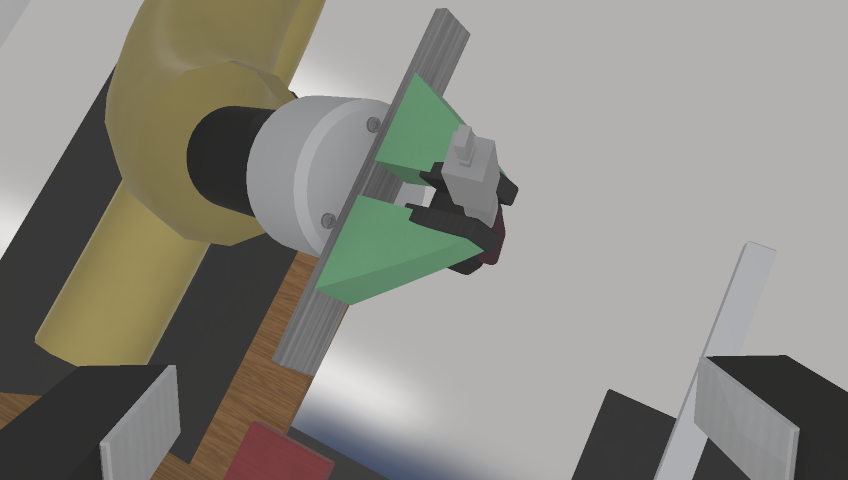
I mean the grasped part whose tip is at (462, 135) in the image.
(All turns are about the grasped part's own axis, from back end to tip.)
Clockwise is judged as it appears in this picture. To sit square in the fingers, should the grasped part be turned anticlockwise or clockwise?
clockwise
